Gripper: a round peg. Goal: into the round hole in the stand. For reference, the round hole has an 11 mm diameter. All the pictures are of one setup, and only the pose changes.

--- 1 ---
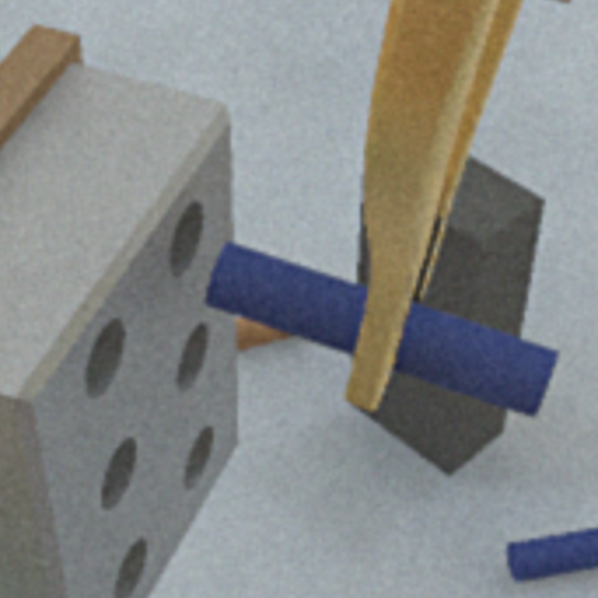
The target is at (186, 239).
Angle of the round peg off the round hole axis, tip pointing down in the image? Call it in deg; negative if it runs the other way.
-2
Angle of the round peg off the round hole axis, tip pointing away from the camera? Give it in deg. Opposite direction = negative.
-8
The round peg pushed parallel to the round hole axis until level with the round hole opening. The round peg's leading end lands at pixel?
(189, 265)

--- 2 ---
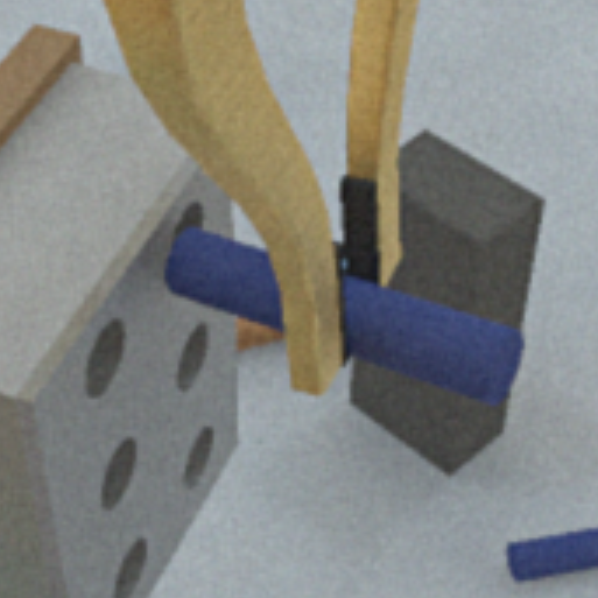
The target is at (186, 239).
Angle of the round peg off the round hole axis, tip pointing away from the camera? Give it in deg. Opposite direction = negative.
11
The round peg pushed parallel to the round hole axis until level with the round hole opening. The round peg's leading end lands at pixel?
(172, 257)

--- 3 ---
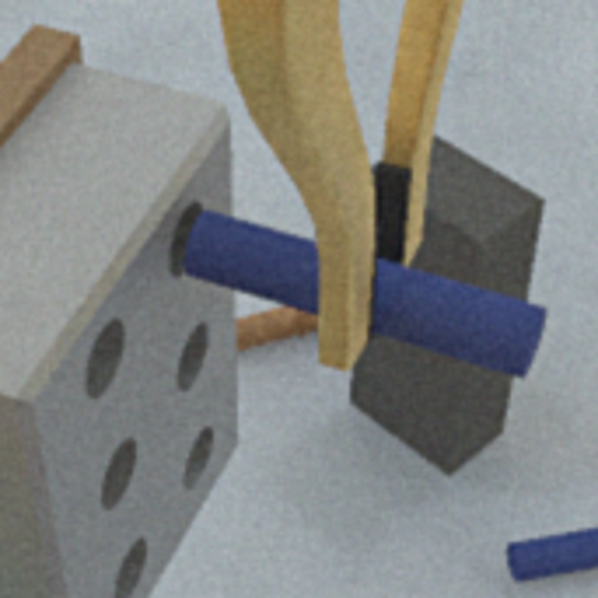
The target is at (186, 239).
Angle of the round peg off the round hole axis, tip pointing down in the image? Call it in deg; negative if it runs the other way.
0
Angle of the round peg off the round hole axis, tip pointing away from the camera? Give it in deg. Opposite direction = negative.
0
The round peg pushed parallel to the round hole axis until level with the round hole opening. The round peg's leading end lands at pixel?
(186, 239)

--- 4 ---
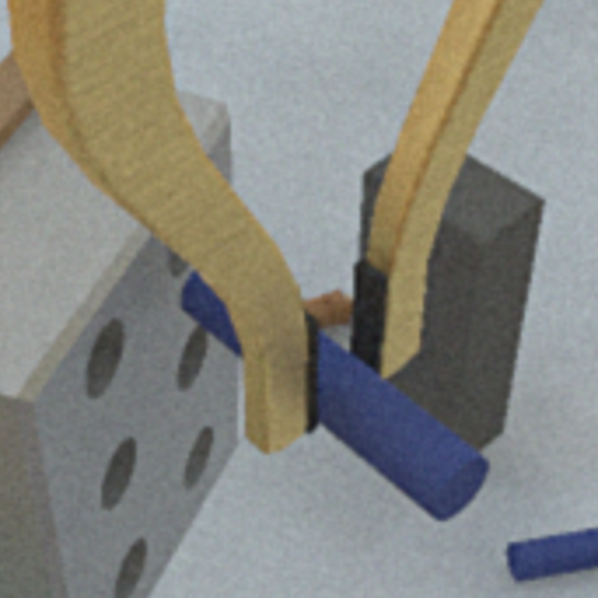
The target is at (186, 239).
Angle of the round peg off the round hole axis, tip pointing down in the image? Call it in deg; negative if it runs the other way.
-17
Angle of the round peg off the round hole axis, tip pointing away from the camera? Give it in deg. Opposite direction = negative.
17
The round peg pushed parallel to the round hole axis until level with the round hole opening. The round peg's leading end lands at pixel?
(173, 275)

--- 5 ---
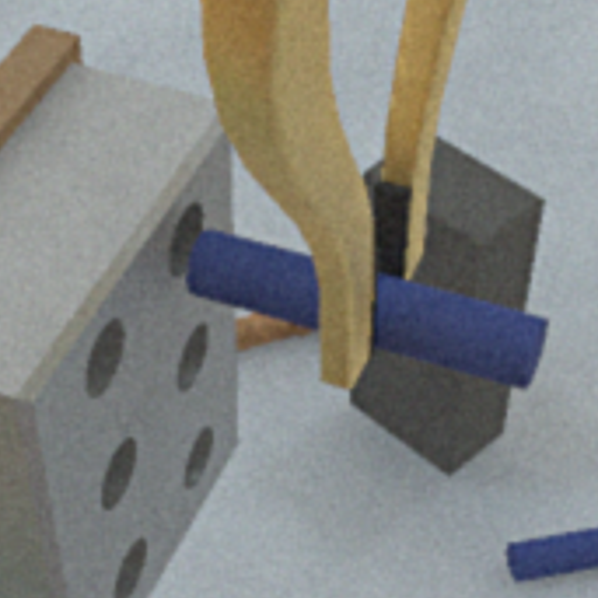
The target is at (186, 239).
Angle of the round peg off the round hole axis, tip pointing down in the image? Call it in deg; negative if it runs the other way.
1
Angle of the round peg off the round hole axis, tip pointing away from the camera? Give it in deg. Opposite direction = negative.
1
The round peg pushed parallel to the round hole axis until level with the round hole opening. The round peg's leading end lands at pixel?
(184, 256)

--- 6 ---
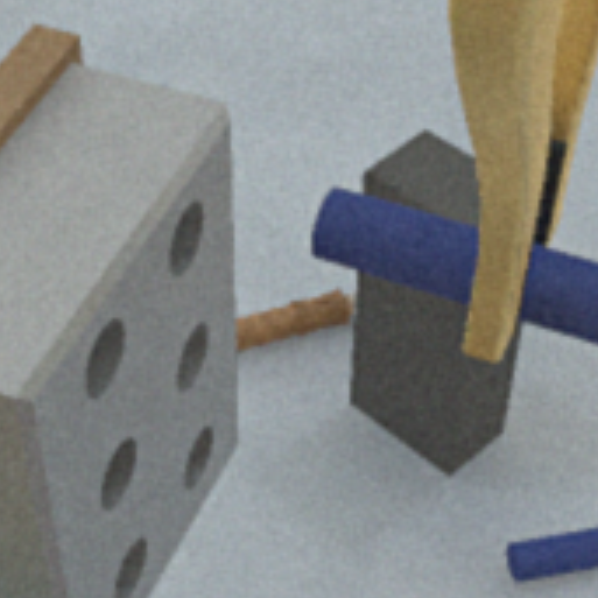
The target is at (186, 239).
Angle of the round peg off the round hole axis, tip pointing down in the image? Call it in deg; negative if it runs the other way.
-1
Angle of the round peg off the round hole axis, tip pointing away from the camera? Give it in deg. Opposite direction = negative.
3
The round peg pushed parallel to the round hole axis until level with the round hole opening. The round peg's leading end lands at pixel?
(186, 182)

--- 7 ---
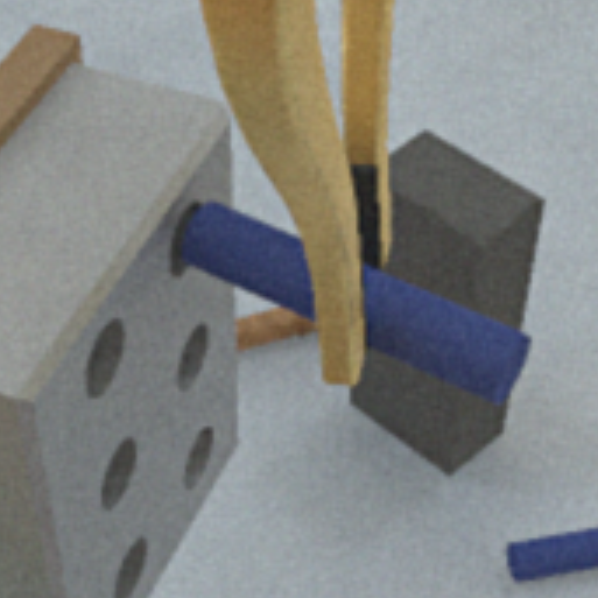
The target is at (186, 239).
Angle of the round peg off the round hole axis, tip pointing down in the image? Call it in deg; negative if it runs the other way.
-7
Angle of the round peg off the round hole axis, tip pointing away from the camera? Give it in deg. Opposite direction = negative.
6
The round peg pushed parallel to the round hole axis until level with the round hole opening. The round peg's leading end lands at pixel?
(192, 230)

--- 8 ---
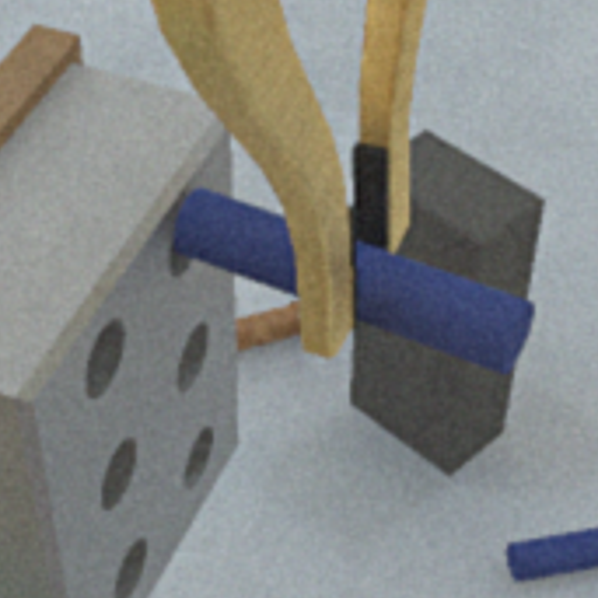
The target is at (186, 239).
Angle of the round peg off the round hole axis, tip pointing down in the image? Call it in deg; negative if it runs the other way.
-3
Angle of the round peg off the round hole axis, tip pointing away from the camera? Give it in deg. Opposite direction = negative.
5
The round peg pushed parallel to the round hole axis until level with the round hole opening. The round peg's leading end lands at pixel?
(185, 219)
